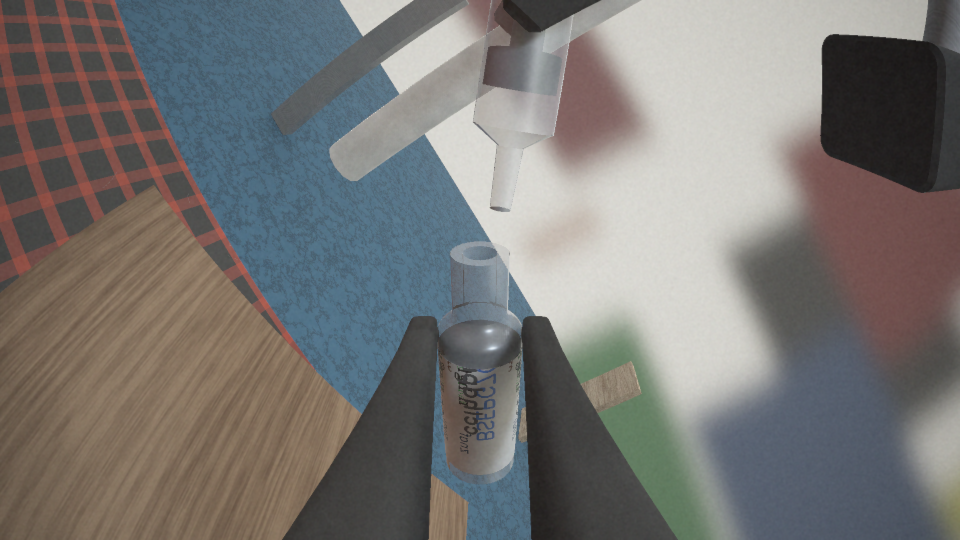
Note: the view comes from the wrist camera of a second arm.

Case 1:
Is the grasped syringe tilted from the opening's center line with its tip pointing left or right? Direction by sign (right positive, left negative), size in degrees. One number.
-8.2
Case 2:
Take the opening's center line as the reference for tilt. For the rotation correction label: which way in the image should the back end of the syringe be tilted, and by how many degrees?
Left, 8.2°
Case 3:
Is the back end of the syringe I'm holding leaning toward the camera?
No.
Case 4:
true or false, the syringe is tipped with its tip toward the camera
true
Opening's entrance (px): [480, 252]
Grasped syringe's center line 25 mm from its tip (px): [524, 59]
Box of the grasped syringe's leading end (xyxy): [489, 206, 510, 212]
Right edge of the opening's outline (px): [497, 253]
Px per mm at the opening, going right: 5.8
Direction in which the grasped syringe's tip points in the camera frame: [-0.14, 0.92, 0.37]
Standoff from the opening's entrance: 7.9 mm
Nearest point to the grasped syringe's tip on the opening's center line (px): [480, 209]
